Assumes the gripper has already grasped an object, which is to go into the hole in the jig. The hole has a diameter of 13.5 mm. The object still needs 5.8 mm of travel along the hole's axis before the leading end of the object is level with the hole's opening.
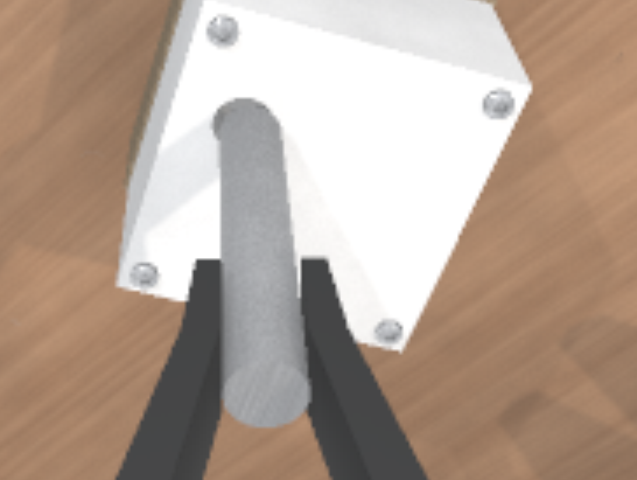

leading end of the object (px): (250, 133)
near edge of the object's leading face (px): (249, 106)
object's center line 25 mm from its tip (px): (254, 198)
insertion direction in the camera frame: [0.01, -0.52, 0.85]
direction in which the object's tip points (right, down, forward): [0.00, -0.51, 0.86]
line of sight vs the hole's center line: 30°
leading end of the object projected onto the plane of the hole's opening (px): (249, 120)
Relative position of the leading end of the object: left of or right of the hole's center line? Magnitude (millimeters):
1 mm right
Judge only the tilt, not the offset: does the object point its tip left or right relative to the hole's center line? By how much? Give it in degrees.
0°
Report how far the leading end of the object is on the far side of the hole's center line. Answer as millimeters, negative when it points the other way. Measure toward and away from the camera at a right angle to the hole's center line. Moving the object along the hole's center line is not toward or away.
-1
